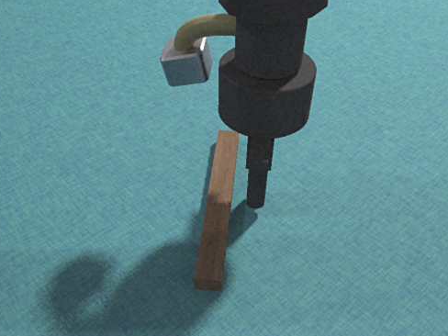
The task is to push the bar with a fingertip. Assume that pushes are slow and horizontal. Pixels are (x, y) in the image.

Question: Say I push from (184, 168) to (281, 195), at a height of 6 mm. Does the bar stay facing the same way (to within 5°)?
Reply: No.
